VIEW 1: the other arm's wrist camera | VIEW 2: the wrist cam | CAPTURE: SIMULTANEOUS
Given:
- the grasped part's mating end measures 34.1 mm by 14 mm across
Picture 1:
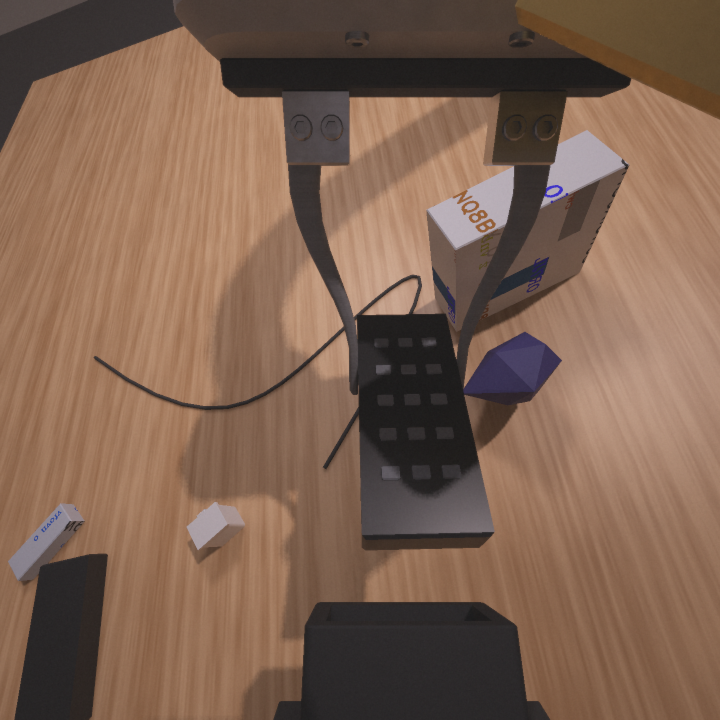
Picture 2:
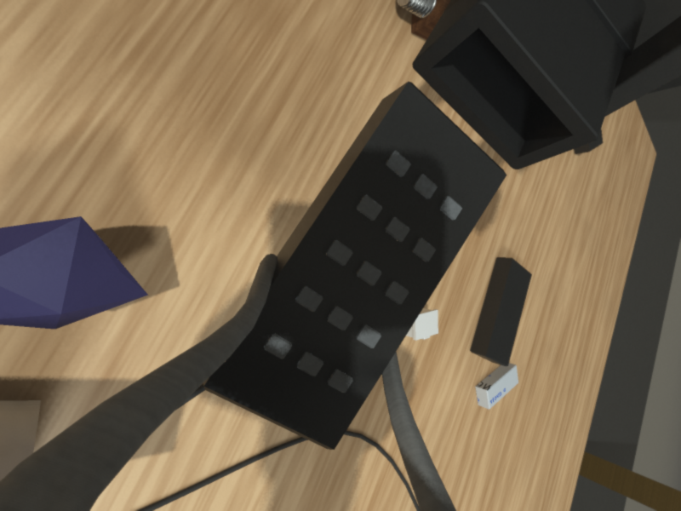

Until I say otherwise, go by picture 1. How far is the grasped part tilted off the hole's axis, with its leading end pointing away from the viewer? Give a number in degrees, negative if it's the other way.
-15.3

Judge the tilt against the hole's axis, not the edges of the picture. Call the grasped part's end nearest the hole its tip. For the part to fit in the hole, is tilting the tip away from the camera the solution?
Yes

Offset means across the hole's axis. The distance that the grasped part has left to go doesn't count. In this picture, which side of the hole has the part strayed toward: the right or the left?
It has strayed toward the right.

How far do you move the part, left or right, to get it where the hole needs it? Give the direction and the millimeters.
5.9 mm left

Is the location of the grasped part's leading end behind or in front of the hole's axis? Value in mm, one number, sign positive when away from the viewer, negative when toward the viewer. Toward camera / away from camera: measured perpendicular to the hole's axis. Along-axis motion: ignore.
7.0

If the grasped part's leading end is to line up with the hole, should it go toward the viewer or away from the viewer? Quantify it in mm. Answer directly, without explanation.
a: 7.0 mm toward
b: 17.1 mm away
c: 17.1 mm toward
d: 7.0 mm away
a

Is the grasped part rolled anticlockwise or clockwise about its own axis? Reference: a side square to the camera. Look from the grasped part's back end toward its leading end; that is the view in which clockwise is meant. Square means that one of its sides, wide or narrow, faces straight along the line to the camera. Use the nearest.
anticlockwise

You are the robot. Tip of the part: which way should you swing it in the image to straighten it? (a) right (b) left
b

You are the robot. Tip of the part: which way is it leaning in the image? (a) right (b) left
a
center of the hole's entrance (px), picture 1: (405, 612)
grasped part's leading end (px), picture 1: (425, 544)
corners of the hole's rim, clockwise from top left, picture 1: (331, 605), (472, 605), (492, 620), (326, 620)
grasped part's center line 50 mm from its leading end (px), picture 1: (407, 388)
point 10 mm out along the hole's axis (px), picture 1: (403, 565)
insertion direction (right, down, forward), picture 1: [0.00, 0.92, -0.38]
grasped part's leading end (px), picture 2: (445, 133)
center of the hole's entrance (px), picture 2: (500, 101)
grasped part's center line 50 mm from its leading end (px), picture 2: (337, 299)
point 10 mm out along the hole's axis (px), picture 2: (488, 128)
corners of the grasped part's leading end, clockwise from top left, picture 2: (388, 97), (411, 82), (503, 169), (473, 174)
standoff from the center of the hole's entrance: 14.4 mm
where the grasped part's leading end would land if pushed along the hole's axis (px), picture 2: (465, 95)
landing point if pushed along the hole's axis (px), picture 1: (429, 606)

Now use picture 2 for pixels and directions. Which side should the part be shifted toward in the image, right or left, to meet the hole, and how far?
Right, 8.9 mm

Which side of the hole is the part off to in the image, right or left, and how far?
Left, 8.9 mm
